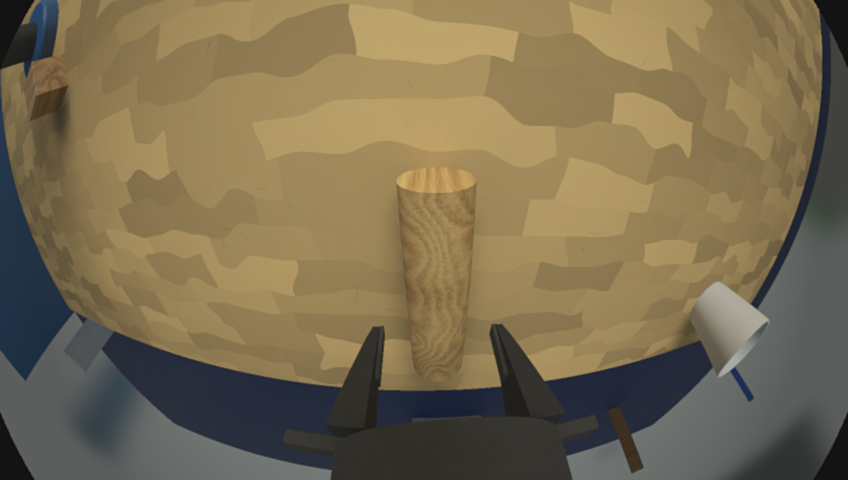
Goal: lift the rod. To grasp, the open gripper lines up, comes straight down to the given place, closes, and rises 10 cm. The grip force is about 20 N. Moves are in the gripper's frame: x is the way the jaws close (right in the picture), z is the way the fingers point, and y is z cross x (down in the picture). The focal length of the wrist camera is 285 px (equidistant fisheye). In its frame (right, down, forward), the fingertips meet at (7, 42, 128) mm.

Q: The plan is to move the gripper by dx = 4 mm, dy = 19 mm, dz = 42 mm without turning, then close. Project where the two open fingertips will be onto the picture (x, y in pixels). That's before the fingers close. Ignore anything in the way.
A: (399, 300) and (478, 299)

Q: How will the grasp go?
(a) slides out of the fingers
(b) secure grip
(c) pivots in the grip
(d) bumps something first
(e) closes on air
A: b
